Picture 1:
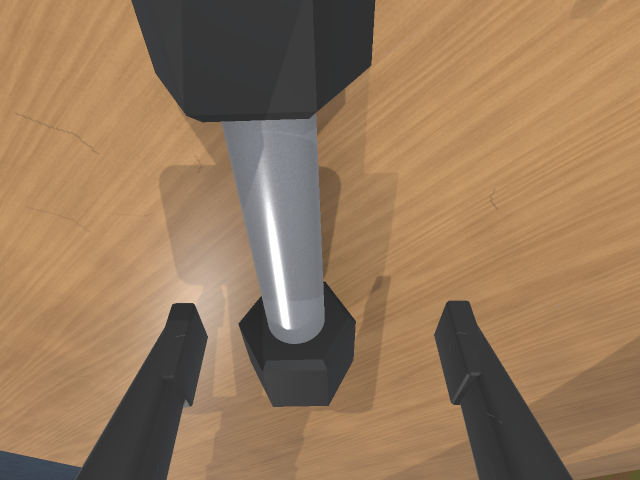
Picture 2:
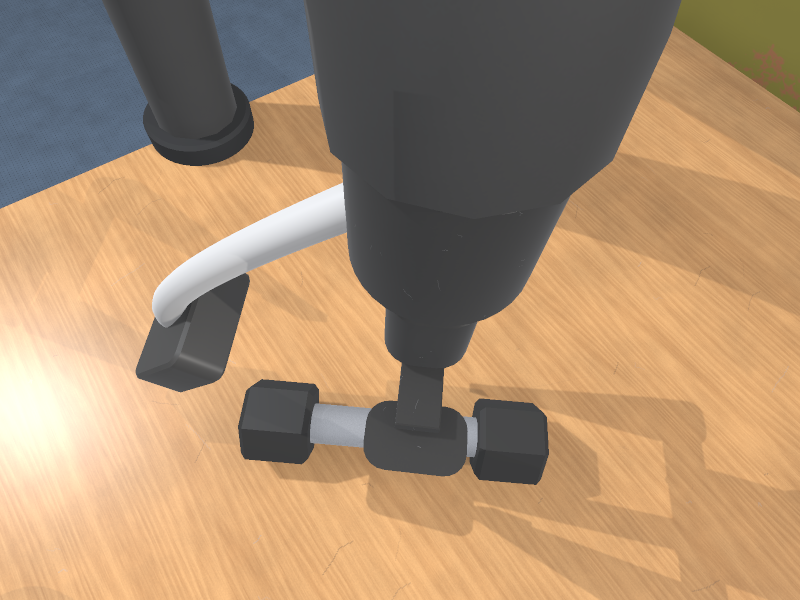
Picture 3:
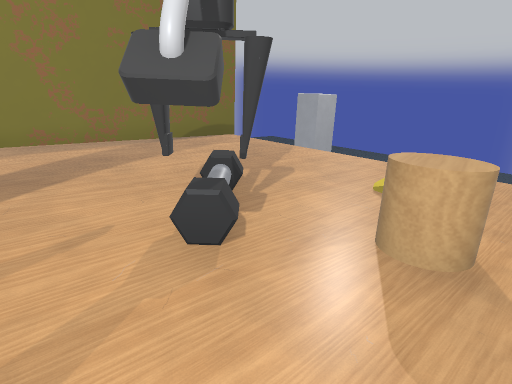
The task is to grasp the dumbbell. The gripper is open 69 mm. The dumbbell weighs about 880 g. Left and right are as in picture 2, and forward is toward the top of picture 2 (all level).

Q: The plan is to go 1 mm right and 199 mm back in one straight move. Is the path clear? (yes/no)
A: yes
